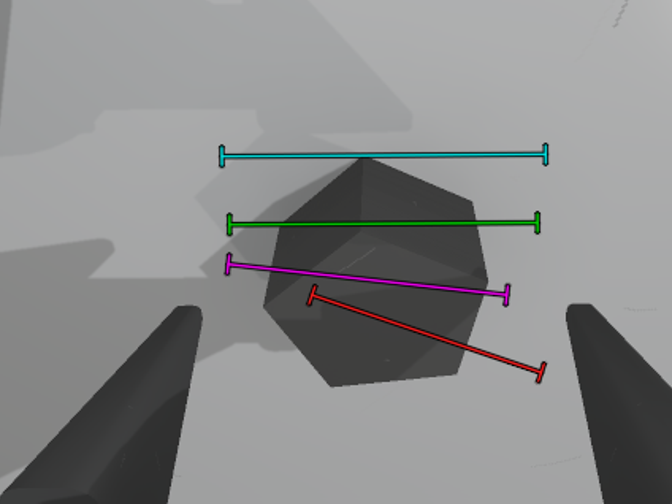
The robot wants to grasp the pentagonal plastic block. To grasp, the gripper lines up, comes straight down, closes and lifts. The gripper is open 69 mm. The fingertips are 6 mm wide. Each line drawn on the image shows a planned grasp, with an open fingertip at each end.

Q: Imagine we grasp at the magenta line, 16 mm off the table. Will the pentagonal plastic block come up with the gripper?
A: Yes
